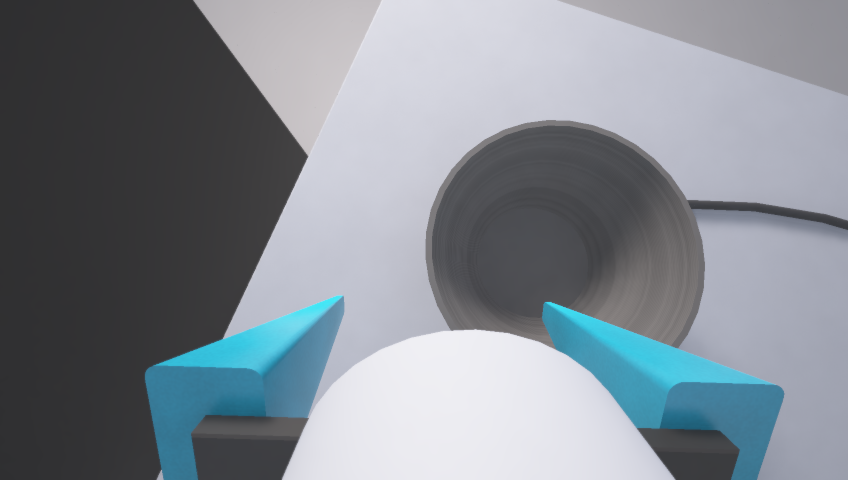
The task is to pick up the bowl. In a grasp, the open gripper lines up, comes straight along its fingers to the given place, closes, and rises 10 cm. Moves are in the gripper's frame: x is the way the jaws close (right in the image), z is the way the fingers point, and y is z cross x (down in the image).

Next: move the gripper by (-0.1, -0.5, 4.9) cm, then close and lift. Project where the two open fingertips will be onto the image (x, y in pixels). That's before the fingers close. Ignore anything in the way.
(362, 258) and (513, 263)

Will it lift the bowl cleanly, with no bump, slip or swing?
No

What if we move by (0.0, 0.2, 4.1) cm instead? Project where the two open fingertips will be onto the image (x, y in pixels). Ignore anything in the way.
(361, 275) and (517, 280)

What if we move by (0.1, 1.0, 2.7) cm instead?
(359, 299) and (525, 304)

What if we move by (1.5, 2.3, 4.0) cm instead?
(388, 313) and (541, 318)

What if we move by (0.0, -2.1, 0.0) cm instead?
(343, 254) and (549, 261)

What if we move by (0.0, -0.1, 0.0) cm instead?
(344, 302) and (543, 309)

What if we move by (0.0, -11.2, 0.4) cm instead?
(339, 5) and (575, 14)

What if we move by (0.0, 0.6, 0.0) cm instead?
(344, 317) and (541, 323)
